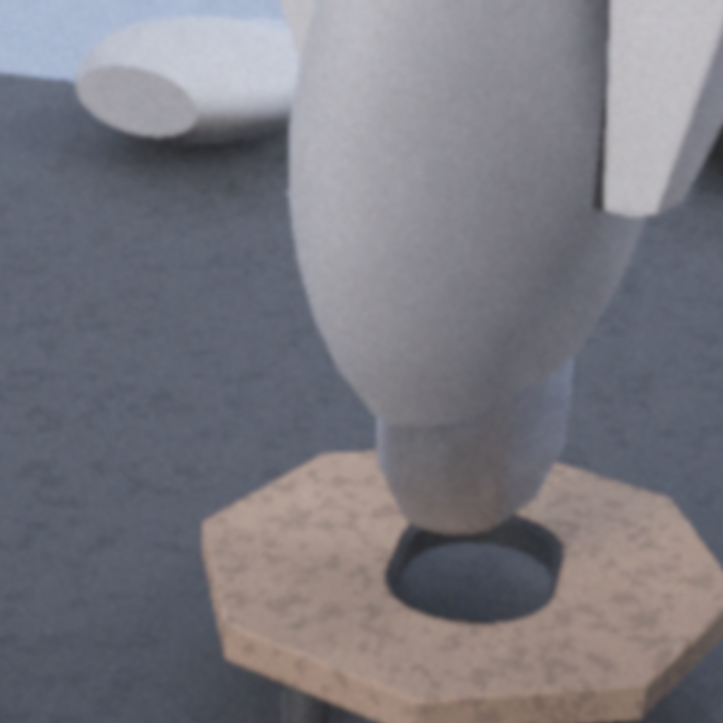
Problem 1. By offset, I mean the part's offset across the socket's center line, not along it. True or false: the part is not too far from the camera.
True

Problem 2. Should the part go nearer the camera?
No

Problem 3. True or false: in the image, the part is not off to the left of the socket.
False

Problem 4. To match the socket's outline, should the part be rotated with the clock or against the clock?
against

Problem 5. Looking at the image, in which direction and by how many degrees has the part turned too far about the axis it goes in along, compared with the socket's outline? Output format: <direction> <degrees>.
clockwise 24
